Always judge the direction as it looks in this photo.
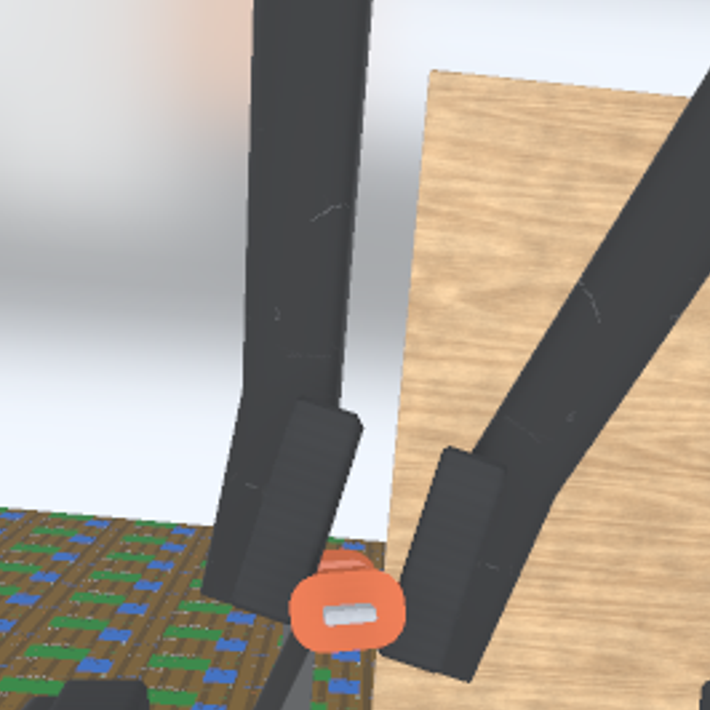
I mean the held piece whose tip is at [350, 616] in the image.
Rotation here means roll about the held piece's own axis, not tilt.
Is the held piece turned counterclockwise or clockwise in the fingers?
counterclockwise
